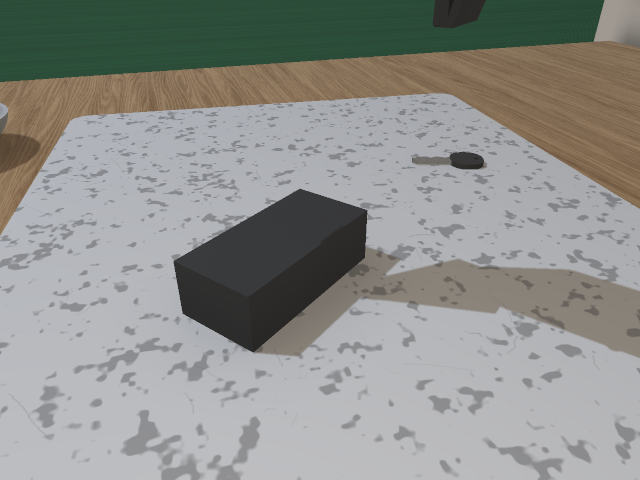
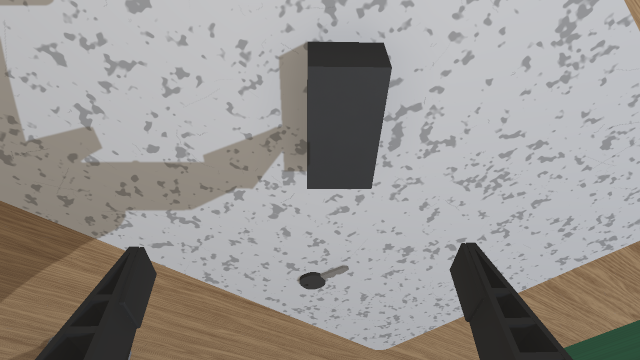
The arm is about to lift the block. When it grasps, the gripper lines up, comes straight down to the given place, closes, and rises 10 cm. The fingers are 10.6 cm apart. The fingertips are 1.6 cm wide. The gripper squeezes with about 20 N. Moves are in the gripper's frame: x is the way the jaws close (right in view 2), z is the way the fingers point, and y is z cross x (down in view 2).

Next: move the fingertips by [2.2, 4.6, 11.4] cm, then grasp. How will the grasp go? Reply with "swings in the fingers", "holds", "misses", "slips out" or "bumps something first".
holds

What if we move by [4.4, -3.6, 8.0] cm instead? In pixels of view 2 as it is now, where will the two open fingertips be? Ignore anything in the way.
[282, 56] and [523, 57]

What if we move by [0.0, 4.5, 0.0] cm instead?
[180, 321] and [427, 316]

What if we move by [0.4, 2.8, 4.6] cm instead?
[201, 213] and [421, 211]
